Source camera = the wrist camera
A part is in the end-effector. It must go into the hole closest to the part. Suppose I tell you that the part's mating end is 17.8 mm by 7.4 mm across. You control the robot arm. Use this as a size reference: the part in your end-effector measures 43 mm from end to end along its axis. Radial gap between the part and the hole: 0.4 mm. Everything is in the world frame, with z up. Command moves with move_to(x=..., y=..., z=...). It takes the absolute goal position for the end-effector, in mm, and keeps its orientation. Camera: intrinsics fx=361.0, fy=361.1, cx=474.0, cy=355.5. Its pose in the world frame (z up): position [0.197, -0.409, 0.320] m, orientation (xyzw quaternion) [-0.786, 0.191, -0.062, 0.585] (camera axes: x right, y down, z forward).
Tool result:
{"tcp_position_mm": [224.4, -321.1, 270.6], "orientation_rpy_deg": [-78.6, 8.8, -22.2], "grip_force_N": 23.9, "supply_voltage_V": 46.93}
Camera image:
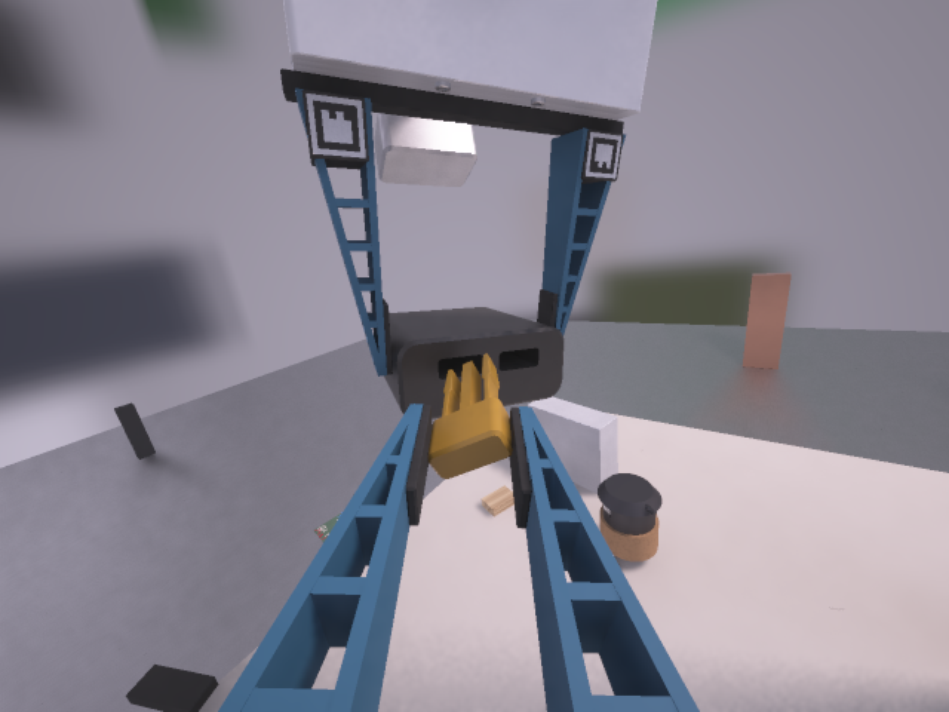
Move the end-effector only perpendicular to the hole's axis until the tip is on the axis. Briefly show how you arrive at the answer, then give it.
Now at [224.4, -321.1, 270.6]
Move by [-0.3, 0.0, -2.0]
x: 224.4 - 0.3 = 224.1
y: -321.1 + 0.0 = -321.1
z: 270.6 - 2.0 = 268.6
So: move_to(x=224.1, y=-321.1, z=268.6)

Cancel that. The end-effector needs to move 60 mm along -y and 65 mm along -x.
move_to(x=159.4, y=-381.1, z=270.6)
